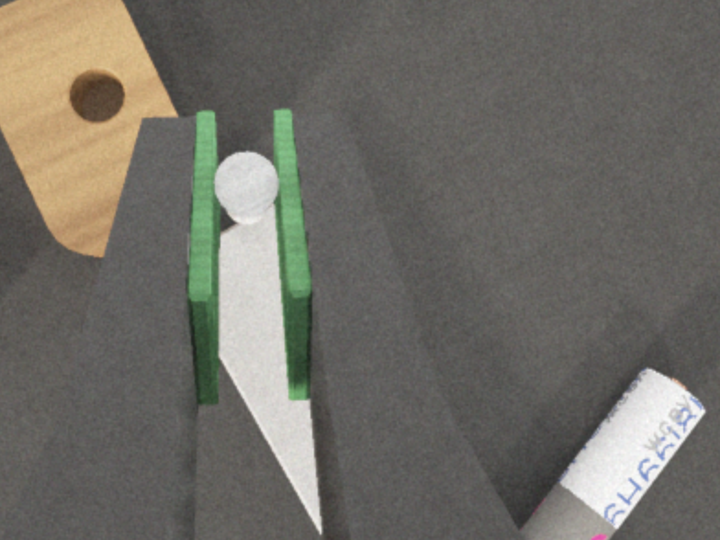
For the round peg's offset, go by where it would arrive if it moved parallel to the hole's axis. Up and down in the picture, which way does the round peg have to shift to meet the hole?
Up
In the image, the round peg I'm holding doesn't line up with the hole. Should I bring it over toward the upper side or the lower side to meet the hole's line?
upper
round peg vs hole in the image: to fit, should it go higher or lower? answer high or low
high
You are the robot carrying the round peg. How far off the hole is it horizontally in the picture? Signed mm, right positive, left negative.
+27.3 mm
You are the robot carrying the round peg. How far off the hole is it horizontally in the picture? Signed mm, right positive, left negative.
+27.3 mm
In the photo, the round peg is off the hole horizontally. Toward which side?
The right side
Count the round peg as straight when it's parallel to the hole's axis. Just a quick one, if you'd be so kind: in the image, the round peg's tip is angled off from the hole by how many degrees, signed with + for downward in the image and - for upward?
-3°
